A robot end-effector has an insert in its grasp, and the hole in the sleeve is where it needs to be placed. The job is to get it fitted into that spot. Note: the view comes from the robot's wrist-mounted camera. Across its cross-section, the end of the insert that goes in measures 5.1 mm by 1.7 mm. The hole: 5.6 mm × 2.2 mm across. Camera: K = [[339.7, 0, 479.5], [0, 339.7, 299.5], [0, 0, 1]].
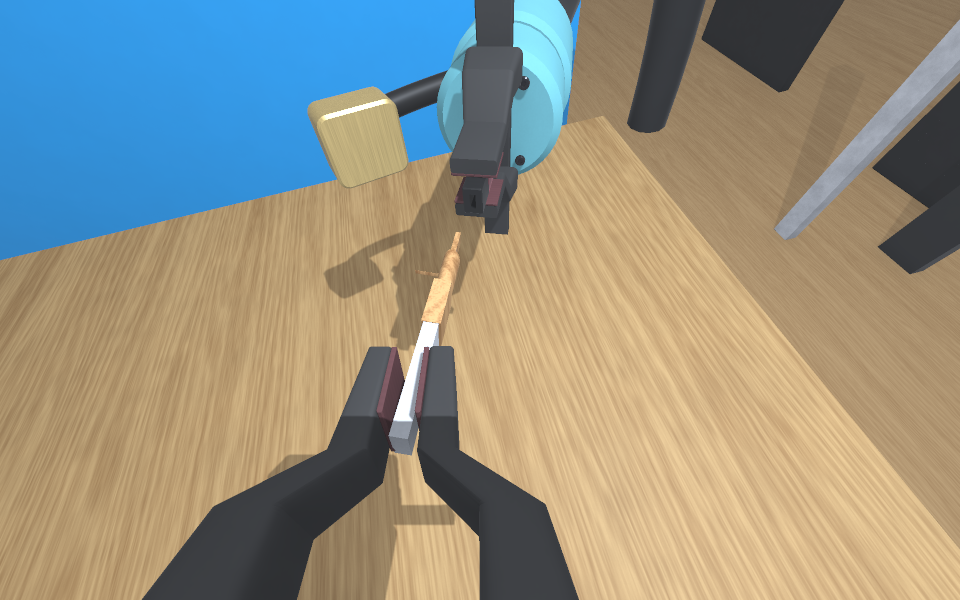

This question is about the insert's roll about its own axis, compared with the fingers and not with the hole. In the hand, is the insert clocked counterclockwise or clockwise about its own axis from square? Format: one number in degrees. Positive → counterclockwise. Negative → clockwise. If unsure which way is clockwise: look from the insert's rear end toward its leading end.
-4.6
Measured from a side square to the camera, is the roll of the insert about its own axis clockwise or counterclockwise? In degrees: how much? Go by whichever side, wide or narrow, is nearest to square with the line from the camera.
counterclockwise, 10.0°
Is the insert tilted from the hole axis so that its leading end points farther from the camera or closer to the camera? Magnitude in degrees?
farther, 3.4°
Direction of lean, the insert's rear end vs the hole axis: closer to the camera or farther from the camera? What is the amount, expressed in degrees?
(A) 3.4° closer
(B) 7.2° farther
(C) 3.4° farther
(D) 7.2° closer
A
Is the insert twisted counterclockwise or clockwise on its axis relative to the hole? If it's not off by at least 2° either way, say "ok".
clockwise
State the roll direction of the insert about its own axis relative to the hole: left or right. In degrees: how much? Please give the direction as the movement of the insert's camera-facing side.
right, 7.2°
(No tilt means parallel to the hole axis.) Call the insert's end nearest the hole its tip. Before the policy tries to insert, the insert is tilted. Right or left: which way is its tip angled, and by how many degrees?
Left, 2.0 degrees
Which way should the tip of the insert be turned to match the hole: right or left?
Right
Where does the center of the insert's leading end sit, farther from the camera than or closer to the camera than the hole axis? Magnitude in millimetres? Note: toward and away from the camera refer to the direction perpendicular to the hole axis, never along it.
farther, 7.9 mm
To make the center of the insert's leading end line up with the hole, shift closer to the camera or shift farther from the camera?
closer
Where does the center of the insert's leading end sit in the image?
(458, 237)
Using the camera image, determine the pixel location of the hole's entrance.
(472, 201)
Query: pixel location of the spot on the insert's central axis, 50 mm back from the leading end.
(424, 361)
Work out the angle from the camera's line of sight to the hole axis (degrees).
37.5°
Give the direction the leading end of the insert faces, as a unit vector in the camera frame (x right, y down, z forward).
[0.13, -0.75, 0.65]
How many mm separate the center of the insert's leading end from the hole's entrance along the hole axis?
11.3 mm
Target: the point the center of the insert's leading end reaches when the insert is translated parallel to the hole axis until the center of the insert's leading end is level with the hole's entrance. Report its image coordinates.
(464, 217)
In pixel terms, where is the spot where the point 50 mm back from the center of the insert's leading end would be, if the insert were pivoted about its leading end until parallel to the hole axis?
(415, 364)
